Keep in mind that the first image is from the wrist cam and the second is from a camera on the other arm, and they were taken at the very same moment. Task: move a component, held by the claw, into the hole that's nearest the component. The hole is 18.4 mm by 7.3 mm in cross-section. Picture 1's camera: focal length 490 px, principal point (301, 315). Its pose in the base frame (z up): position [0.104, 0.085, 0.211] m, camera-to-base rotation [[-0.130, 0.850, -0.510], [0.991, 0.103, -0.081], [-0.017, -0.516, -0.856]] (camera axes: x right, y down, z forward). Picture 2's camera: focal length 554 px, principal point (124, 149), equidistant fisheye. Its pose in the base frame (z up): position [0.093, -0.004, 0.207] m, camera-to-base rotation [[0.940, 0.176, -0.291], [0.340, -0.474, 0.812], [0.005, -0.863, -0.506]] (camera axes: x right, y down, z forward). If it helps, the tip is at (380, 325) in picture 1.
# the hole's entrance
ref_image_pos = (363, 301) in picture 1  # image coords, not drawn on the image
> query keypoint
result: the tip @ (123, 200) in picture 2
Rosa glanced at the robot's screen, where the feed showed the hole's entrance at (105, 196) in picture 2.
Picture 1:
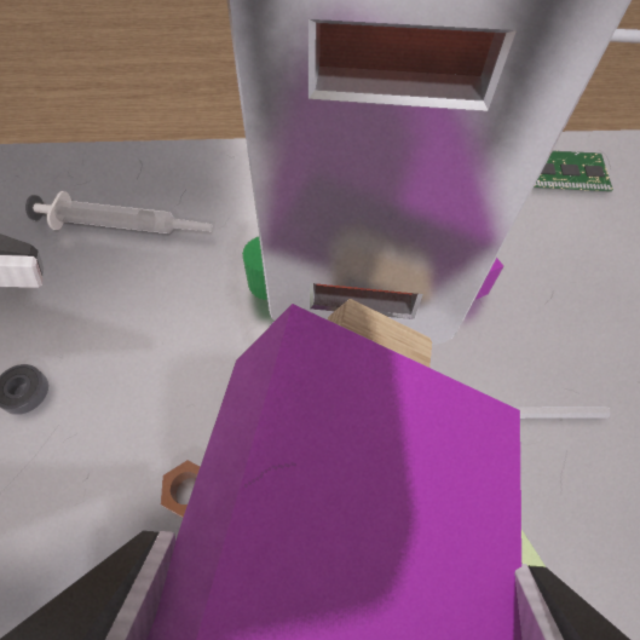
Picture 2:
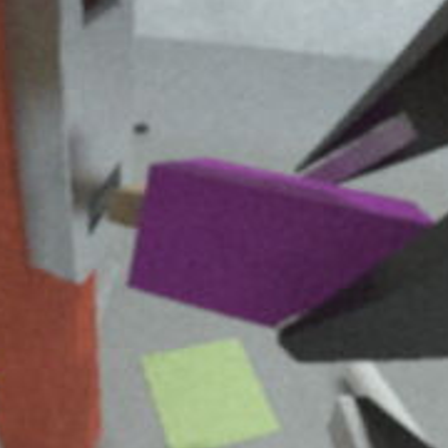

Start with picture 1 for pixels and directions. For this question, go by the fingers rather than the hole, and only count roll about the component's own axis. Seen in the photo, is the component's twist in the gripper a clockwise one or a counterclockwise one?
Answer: It's a clockwise twist.
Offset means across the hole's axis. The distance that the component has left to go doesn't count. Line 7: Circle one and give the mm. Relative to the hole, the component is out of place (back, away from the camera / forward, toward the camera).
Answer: Back, away from the camera, 3 mm
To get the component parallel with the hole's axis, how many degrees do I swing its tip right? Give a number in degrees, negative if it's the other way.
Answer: -5
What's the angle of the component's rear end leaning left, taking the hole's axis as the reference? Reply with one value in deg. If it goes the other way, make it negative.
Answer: +5
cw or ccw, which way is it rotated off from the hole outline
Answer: cw
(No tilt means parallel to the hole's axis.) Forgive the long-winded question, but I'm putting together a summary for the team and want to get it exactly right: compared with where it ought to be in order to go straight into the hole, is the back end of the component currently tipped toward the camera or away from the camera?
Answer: Toward
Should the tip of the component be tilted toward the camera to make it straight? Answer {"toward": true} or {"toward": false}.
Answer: {"toward": true}
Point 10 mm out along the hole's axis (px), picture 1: (359, 350)
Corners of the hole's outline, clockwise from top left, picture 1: (313, 285), (418, 295), (411, 317), (312, 307)
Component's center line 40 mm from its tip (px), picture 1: (341, 564)
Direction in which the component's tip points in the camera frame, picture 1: [0.22, -0.82, 0.52]
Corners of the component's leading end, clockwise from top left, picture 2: (110, 189), (140, 184), (135, 210), (105, 219)
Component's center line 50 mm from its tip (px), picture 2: (343, 254)
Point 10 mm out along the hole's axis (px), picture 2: (148, 205)
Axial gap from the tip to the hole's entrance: 3 mm
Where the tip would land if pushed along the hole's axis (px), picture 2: (111, 198)
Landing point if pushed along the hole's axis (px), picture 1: (381, 312)
